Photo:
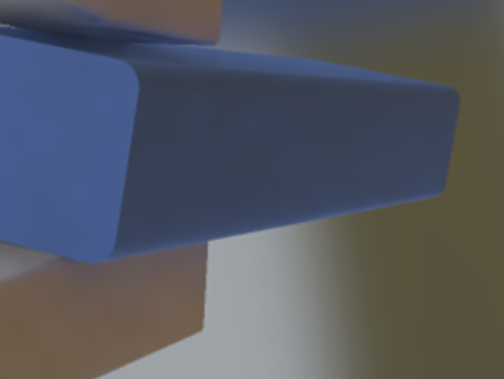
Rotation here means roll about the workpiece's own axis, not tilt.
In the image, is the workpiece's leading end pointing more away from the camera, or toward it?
away
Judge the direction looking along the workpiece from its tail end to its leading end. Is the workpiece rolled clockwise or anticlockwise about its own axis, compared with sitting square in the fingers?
clockwise
